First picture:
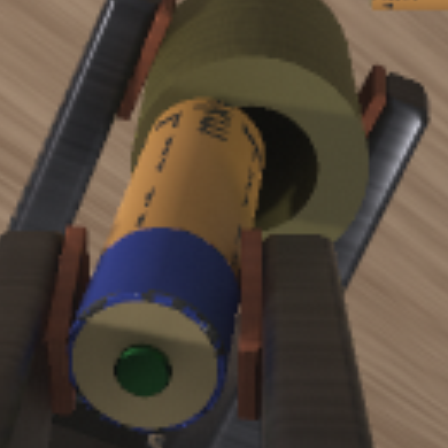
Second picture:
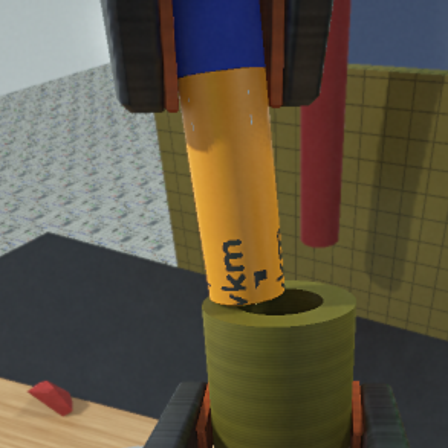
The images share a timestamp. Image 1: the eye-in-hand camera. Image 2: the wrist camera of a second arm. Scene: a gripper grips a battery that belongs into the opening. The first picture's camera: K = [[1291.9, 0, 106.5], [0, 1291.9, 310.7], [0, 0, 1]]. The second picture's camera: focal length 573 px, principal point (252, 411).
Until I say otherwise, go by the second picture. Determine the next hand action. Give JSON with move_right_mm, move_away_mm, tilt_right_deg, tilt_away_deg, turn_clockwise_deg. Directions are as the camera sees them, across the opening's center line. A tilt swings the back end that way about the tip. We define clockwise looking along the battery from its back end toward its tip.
{"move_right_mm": 5.8, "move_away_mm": -1.1, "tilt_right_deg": 4, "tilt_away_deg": 0, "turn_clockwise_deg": 0}
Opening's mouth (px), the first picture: (248, 171)
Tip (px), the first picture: (205, 153)
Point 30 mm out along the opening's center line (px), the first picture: (247, 289)
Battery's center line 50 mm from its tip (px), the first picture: (144, 366)
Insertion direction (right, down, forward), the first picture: [0.10, -0.50, 0.86]
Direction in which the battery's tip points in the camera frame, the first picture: [0.17, -0.48, 0.86]
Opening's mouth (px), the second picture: (278, 301)
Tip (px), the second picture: (247, 294)
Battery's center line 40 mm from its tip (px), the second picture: (217, 47)
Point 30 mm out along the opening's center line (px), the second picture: (275, 123)
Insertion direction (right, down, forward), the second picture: [0.04, 0.88, 0.47]
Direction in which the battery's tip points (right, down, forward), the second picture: [0.11, 0.88, 0.47]
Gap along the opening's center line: 1.1 mm
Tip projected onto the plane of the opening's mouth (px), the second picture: (248, 300)
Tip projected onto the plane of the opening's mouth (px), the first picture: (205, 150)
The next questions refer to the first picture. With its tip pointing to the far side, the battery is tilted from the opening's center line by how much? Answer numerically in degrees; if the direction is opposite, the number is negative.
1
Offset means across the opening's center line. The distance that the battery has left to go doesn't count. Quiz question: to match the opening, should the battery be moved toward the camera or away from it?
Away from it
